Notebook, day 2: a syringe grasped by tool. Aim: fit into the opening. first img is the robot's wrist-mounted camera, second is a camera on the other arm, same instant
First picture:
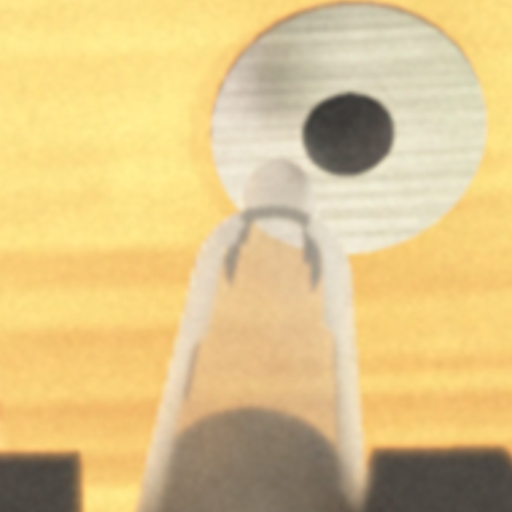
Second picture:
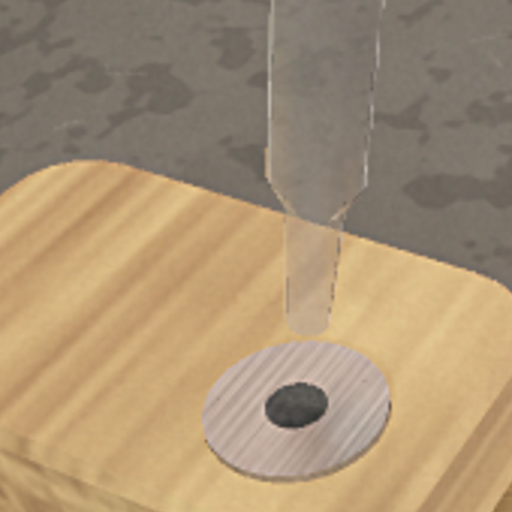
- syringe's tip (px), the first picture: (279, 191)
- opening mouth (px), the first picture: (348, 135)
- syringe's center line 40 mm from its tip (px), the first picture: (257, 441)
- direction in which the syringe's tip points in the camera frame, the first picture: [0.11, -0.30, 0.95]
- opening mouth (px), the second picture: (296, 405)
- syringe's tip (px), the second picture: (307, 320)
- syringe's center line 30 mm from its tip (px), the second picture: (323, 71)
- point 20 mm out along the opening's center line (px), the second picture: (259, 257)
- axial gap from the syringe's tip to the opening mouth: 8 mm
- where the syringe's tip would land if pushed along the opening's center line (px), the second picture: (319, 372)
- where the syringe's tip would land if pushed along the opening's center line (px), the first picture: (274, 143)
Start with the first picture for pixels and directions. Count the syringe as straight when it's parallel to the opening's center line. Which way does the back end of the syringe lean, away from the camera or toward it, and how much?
Toward the camera, 12 degrees.
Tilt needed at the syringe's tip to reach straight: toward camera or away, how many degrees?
Toward, 12°
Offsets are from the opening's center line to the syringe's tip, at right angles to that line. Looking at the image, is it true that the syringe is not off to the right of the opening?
Yes
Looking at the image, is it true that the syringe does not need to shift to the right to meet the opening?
No
